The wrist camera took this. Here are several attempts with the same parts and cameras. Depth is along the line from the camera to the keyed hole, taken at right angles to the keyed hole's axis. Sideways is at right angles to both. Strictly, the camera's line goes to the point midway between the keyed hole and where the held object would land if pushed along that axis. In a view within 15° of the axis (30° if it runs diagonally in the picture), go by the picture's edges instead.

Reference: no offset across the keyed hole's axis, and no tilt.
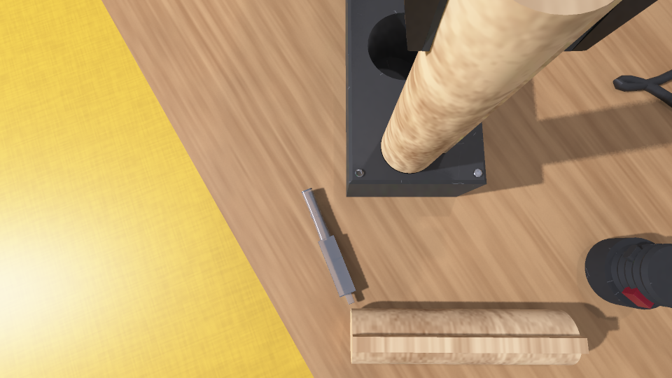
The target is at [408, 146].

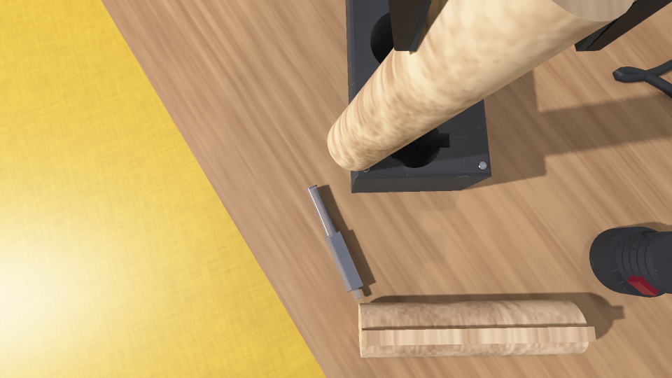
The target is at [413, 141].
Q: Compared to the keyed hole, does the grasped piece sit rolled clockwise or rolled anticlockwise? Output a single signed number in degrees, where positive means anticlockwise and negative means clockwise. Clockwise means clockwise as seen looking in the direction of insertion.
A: -1
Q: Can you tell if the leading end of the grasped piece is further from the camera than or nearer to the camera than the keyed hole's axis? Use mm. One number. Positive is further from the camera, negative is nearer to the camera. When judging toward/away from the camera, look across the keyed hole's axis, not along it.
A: -16
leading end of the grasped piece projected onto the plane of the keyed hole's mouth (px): [354, 146]

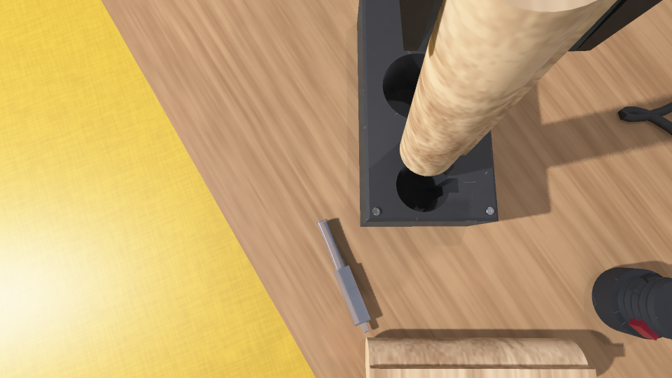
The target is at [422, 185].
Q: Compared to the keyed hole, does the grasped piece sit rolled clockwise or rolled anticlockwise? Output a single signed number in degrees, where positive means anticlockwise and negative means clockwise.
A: 0
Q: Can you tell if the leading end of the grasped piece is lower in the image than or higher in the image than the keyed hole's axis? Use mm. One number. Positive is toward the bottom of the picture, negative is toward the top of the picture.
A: -17
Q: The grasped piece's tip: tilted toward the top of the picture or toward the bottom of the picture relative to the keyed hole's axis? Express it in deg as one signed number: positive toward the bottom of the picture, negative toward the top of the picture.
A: 1
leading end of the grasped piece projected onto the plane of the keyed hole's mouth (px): [422, 155]
